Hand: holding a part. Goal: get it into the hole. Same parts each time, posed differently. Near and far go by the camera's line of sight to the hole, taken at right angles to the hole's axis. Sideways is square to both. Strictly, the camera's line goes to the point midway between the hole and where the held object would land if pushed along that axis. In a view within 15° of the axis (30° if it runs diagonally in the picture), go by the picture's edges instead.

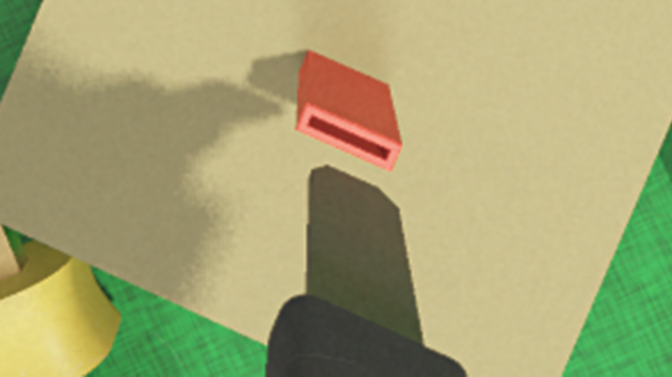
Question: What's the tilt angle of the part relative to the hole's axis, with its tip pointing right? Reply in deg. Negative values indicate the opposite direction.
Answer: 0.0
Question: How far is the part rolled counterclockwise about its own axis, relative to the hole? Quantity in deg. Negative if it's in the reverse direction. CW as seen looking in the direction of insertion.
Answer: 0.0
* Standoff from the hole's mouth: 24.5 mm

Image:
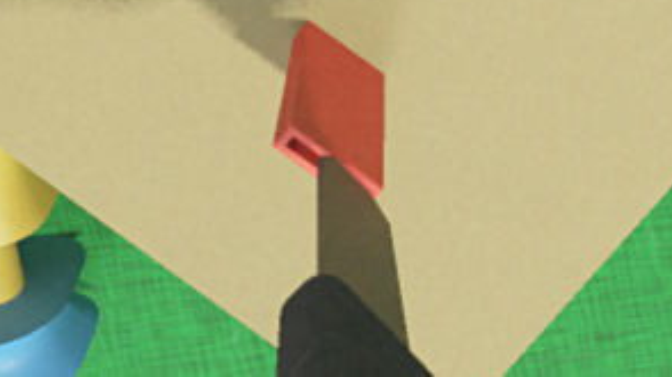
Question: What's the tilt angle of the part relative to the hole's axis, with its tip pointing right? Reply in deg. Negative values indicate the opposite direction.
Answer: -2.4
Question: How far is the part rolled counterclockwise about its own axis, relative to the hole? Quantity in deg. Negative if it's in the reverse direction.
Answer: -9.1
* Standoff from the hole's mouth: 1.5 mm

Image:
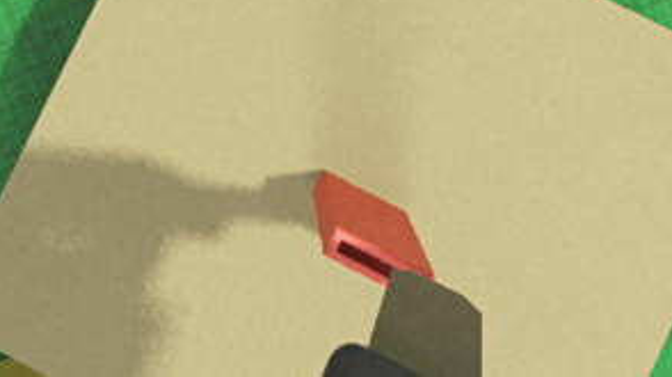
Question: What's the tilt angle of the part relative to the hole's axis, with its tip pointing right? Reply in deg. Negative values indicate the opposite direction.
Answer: 7.2
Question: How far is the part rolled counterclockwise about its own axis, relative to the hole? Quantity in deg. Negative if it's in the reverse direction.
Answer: 3.4
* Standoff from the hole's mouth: 12.5 mm

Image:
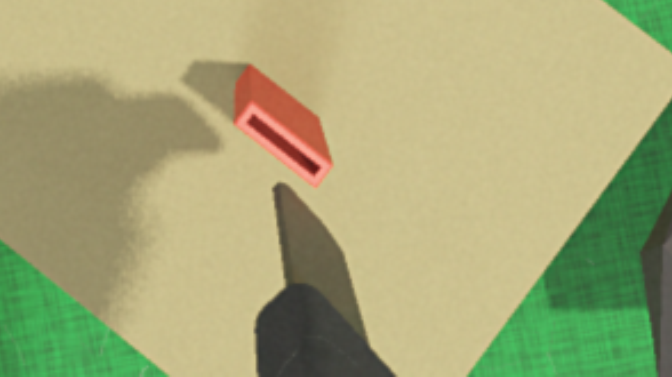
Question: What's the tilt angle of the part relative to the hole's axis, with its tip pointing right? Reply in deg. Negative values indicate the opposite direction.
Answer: -0.7
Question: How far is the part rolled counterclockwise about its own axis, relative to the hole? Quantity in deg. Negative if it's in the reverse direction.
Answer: -9.5
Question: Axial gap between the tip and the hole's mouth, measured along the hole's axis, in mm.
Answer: Unclear when looking along the axis: roughly 1 to 28 mm. A side view would help.

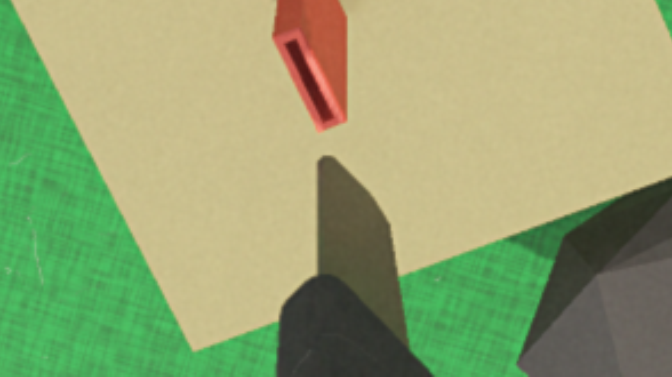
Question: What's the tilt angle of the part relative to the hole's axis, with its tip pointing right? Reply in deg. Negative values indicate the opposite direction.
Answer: -1.0
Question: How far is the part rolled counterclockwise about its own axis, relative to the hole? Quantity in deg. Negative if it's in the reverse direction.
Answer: 20.4
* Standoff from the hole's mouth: 10.1 mm
